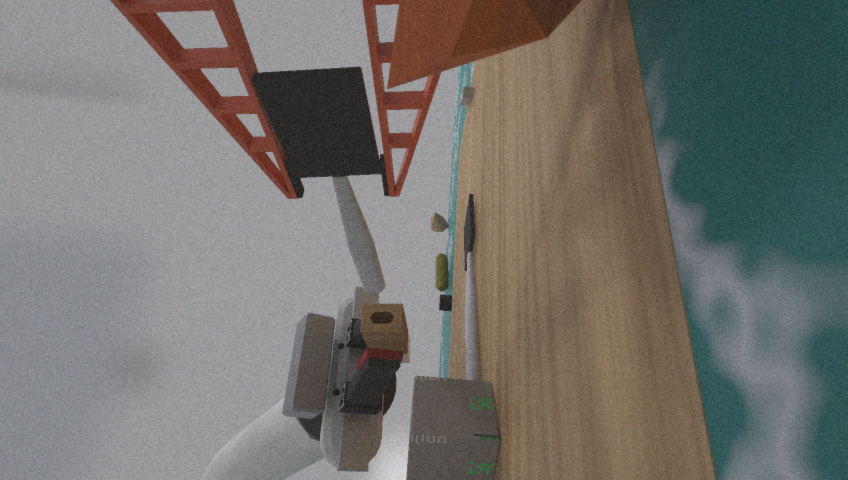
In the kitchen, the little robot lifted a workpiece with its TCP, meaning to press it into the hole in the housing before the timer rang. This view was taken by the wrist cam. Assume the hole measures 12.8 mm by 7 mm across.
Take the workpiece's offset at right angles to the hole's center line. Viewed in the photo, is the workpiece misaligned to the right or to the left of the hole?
Right
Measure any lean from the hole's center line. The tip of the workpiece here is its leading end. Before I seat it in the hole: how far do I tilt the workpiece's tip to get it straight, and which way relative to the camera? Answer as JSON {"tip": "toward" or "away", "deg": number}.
{"tip": "away", "deg": 2}
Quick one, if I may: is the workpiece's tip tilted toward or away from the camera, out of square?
Toward
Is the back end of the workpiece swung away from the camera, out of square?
Yes
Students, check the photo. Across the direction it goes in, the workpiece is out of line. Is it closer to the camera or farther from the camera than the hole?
Farther
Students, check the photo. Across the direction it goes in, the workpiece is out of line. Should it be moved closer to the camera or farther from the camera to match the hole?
Closer
